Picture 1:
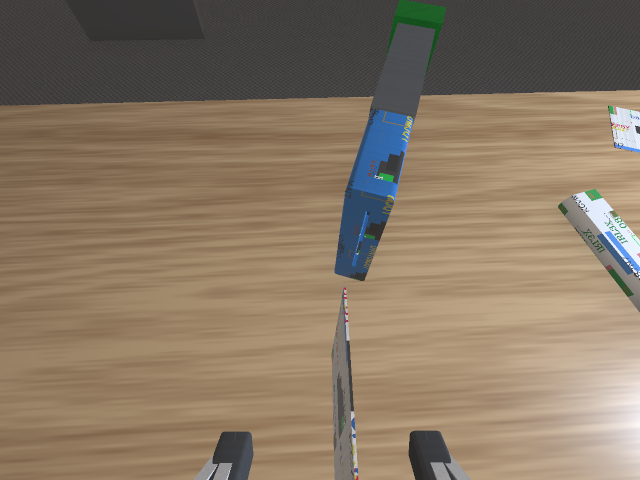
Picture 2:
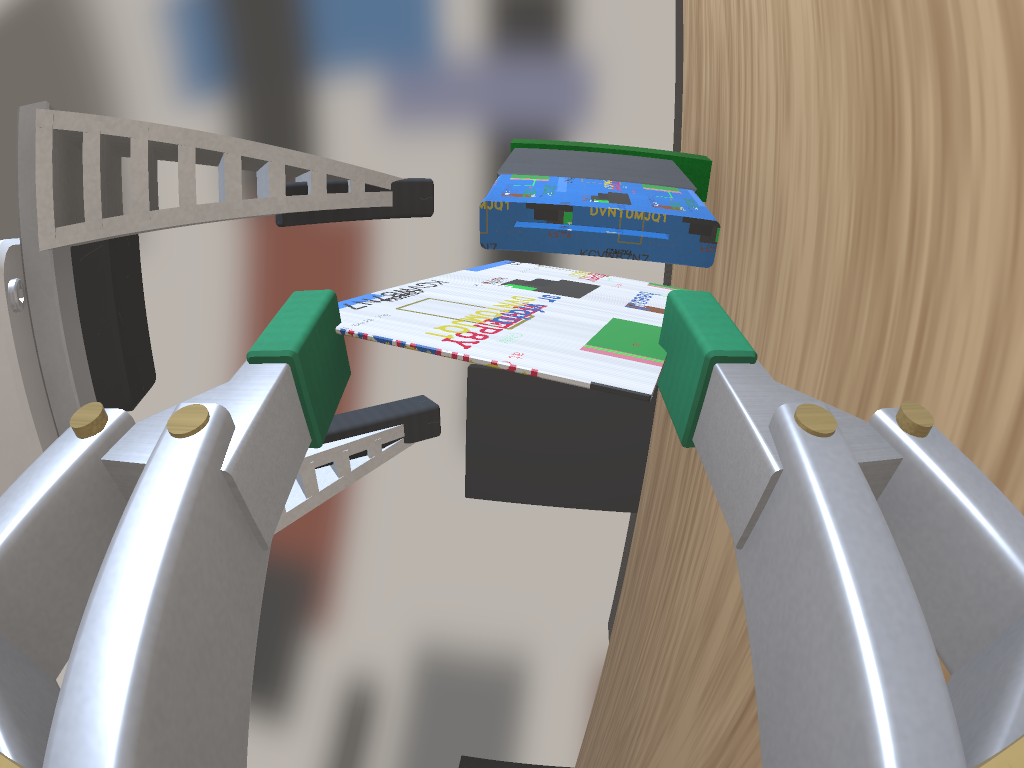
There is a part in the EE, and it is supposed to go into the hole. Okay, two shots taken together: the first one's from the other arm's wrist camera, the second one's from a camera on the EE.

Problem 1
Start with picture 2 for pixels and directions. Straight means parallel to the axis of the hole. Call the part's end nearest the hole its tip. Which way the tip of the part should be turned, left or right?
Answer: It should be turned to the left.
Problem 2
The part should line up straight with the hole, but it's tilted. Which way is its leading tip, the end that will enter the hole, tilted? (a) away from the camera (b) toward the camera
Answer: a
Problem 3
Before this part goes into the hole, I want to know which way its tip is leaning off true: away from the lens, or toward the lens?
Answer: Away from the lens
